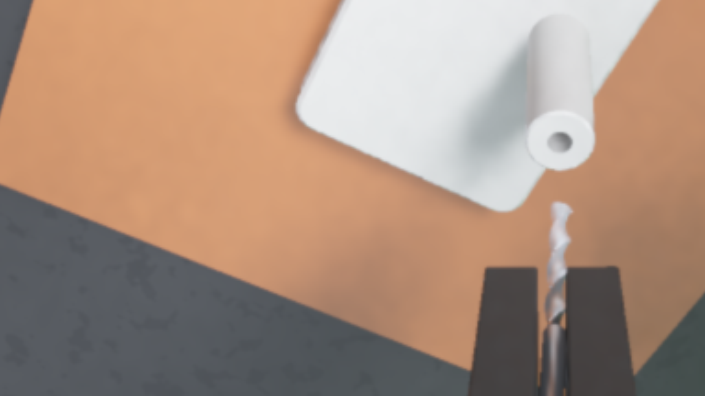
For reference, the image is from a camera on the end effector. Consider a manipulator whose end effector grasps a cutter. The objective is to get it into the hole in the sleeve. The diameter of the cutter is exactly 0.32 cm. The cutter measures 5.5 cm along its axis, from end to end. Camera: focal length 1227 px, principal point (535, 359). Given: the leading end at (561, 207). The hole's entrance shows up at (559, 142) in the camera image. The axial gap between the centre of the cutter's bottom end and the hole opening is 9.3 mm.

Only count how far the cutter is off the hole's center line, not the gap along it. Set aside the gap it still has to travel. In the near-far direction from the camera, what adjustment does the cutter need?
Move it nearer the camera.
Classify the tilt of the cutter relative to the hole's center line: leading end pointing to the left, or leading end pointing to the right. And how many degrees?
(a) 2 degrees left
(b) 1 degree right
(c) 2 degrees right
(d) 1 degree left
c
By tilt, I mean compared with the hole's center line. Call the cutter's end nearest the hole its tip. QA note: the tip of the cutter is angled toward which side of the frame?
Right
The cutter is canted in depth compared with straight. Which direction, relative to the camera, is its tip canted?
Away from the camera
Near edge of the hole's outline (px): (559, 131)
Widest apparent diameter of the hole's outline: 26 px
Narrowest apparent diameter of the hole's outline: 22 px
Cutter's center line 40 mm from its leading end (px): (552, 381)
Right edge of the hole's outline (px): (572, 142)
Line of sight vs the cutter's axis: 32 degrees
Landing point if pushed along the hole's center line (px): (561, 171)
